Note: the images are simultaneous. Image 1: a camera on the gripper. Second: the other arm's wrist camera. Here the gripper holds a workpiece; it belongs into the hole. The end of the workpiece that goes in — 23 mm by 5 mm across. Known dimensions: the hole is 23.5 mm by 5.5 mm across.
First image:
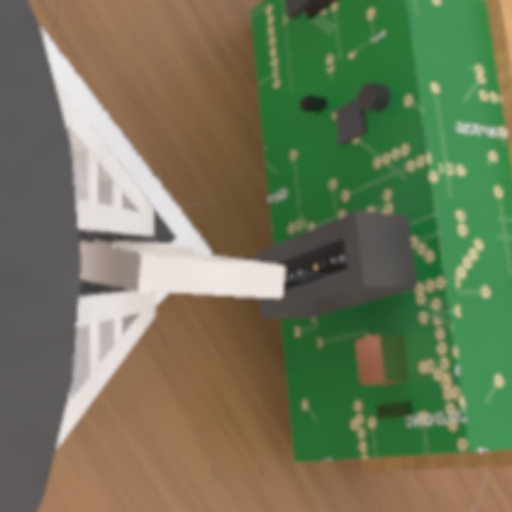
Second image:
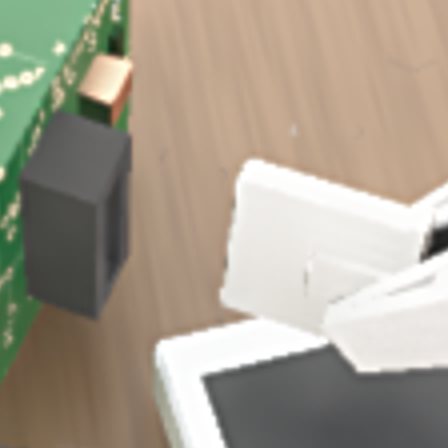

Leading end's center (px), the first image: (241,275)
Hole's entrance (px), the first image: (304,268)
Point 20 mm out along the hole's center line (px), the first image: (208,264)
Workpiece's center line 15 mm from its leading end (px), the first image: (164,269)
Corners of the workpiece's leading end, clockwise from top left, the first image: (205,254), (286,266), (282,298), (202,282)
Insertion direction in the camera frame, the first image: [0.89, 0.04, 0.45]
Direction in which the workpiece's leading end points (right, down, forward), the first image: [0.86, 0.06, 0.50]
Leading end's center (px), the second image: (234,232)
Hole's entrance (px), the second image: (113,230)
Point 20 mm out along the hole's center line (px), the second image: (245,277)
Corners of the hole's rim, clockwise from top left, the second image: (121,168), (120,260), (106,289), (105,198)
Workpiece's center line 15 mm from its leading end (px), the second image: (337,266)
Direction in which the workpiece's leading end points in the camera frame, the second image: [-0.90, -0.28, 0.33]
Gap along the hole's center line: 17 mm
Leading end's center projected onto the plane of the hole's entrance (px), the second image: (121,193)
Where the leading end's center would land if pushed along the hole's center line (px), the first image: (325,278)
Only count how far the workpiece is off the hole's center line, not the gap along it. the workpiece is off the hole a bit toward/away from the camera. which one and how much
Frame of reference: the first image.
toward, 6 mm
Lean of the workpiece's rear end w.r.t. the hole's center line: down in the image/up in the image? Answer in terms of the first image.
Up
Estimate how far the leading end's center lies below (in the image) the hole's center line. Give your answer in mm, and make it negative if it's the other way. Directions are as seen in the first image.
+2
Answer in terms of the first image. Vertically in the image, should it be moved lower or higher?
Higher
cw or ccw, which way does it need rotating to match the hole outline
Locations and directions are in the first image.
ccw
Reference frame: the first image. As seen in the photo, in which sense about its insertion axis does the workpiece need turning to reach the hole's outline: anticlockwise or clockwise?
anticlockwise
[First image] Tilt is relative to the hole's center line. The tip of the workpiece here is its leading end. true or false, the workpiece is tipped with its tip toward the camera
false
